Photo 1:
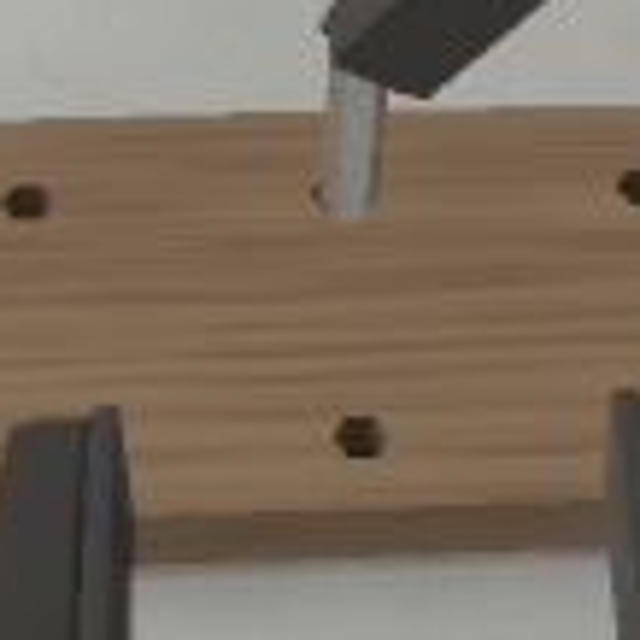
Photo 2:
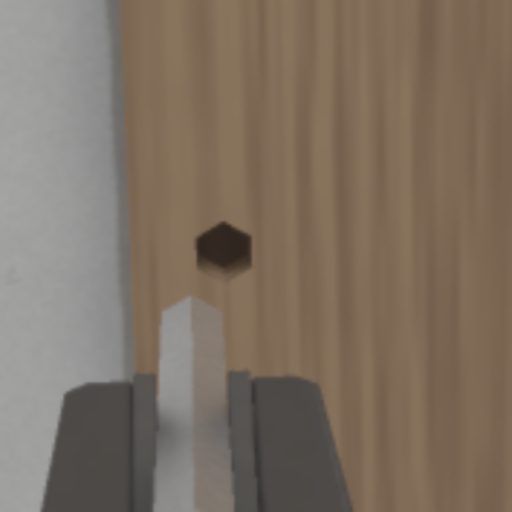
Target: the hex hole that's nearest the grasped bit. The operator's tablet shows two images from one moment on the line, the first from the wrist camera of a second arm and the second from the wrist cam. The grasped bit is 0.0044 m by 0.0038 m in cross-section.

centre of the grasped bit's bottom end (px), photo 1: [348, 202]
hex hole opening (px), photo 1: [361, 436]
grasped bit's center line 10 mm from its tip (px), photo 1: [355, 112]
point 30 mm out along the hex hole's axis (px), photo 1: [381, 204]
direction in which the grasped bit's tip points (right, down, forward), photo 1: [-0.08, 0.57, 0.82]
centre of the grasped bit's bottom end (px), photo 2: [192, 327]
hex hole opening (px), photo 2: [224, 252]
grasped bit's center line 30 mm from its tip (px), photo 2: [194, 483]
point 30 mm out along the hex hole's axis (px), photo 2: [235, 355]
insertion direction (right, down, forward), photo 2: [-0.04, -0.30, 0.95]
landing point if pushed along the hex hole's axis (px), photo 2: [188, 217]
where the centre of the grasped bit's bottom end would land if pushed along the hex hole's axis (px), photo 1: [330, 464]
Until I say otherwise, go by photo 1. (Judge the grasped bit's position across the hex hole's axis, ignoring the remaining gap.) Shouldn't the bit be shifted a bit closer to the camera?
No
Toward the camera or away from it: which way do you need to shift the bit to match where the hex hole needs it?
Away
